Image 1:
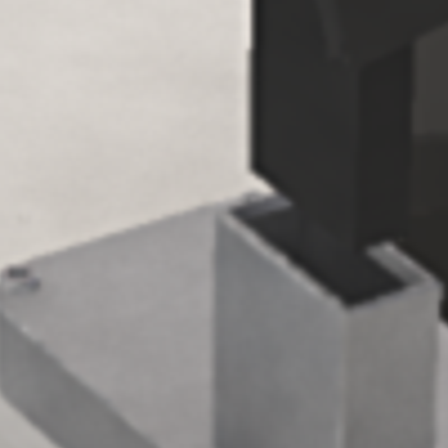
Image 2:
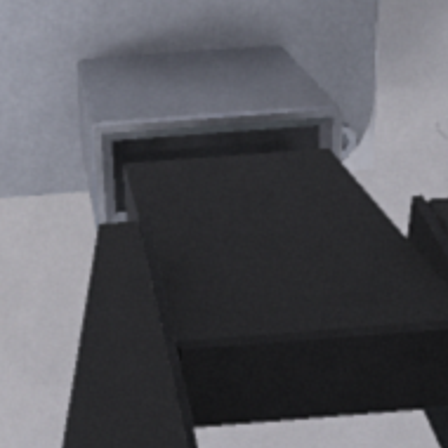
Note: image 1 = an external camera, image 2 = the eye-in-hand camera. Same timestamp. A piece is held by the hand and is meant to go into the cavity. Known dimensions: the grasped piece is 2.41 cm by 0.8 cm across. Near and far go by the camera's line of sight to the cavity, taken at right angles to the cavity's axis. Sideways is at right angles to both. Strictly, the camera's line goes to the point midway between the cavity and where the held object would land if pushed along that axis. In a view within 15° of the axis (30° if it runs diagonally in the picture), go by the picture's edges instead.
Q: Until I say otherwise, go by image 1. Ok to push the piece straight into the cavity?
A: Yes. It's lined up and straight, so guide it straight in.
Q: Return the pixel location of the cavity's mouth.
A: [326, 245]
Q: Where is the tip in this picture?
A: [327, 206]
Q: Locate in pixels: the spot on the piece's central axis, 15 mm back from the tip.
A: [329, 99]
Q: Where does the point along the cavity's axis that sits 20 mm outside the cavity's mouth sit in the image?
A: [328, 104]
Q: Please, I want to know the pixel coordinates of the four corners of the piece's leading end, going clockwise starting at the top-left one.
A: [253, 174], [299, 160], [402, 238], [355, 253]
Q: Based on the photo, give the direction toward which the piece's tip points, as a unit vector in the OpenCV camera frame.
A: [0.00, 0.86, 0.51]
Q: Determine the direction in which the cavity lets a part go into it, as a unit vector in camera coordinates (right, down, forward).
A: [0.00, 0.86, 0.52]
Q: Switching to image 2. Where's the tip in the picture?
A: [226, 187]
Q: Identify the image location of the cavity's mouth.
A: [218, 172]
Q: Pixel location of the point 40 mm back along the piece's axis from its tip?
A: [299, 326]
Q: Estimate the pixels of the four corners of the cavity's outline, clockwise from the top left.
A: [112, 143], [322, 128], [320, 201], [116, 216]
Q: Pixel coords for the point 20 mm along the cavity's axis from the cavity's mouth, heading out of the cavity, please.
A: [247, 229]
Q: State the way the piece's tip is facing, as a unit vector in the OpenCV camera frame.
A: [-0.06, -0.41, 0.91]
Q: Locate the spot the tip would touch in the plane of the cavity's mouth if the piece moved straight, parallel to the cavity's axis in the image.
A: [218, 172]
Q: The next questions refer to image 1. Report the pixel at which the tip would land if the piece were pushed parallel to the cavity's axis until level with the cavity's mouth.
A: [326, 245]
